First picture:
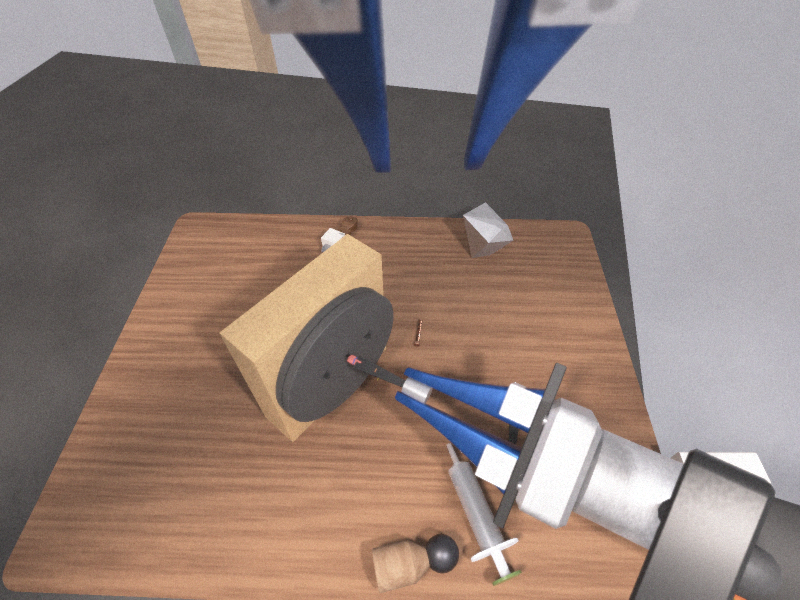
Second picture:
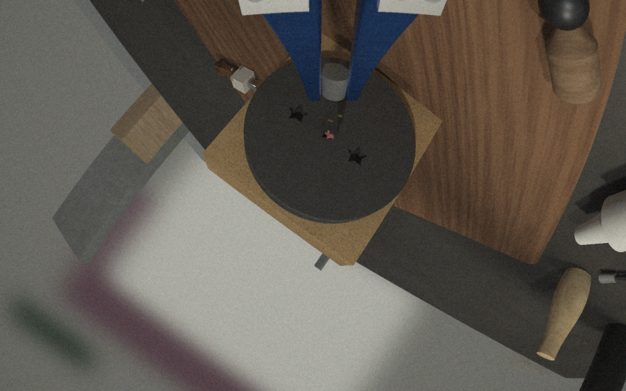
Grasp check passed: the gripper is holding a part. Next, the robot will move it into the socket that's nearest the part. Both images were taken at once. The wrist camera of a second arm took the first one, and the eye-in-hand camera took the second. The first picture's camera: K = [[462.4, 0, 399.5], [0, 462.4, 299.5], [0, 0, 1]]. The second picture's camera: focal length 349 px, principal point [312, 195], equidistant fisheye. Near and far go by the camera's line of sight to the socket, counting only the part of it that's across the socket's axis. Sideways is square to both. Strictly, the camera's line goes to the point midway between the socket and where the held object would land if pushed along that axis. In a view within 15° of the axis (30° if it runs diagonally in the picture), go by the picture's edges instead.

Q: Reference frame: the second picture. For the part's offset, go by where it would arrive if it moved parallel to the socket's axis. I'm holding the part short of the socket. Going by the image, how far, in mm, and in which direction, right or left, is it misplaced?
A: 1.6 mm, right
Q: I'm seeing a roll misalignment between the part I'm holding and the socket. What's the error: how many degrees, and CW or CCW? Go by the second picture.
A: 18° CCW
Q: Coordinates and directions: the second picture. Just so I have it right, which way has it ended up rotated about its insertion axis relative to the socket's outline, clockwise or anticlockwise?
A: Anticlockwise
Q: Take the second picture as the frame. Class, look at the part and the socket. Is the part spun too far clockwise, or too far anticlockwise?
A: anticlockwise
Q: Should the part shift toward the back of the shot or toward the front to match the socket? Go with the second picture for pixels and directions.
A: Toward the back
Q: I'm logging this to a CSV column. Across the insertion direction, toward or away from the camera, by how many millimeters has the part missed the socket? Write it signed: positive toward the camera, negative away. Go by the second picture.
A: 1.2
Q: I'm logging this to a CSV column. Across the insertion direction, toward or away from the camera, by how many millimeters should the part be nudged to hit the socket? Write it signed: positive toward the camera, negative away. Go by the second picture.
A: -1.2
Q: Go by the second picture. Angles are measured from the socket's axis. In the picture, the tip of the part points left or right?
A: right
